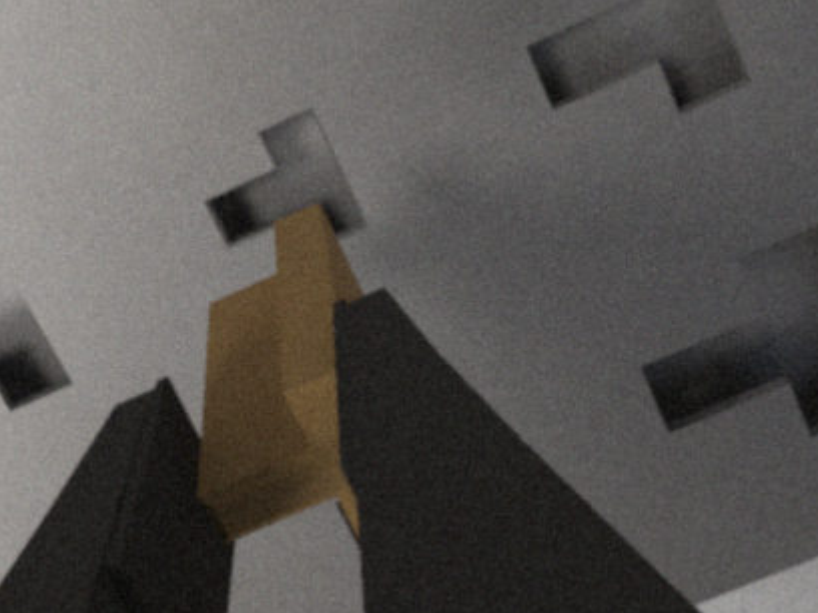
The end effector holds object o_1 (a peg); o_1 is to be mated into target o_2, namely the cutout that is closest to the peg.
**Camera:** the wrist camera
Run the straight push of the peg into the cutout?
Yes. It's lined up and straight, so slide it straight in.
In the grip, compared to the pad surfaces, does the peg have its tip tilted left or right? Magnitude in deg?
0°
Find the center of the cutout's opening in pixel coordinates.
x=278, y=197
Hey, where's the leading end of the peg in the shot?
x=283, y=290
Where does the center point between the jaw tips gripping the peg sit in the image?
x=284, y=409
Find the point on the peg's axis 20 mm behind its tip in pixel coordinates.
x=290, y=384
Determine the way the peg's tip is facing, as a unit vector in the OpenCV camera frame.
[-0.02, -0.33, 0.94]
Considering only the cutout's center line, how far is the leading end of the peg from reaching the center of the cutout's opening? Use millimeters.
26 mm
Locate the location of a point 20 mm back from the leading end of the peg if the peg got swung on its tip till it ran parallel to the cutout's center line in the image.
x=288, y=384
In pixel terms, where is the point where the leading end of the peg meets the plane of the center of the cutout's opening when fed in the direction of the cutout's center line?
x=279, y=199
